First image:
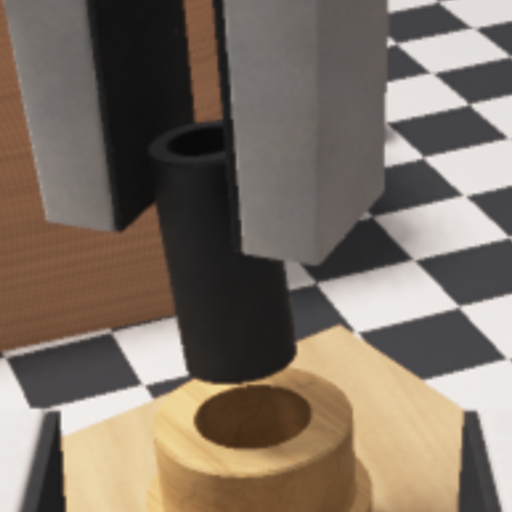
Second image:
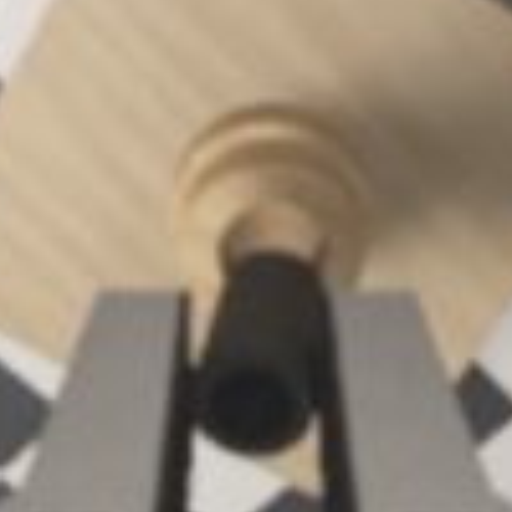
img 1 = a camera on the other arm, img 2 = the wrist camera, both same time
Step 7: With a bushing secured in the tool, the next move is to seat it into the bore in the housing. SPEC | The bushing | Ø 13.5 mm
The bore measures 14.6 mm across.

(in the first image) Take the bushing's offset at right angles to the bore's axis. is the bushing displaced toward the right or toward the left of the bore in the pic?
toward the left
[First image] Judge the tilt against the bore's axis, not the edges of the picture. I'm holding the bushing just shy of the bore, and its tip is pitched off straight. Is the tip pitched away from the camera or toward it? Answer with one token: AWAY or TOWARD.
TOWARD
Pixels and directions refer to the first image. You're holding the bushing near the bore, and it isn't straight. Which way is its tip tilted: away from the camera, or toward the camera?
toward
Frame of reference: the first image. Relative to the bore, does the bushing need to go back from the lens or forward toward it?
Back from the lens, 1.7 mm.
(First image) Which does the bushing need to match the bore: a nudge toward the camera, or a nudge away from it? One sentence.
It needs a nudge away from the camera.
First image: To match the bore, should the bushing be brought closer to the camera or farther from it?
Farther
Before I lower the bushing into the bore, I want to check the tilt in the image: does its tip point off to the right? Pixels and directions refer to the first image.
Yes
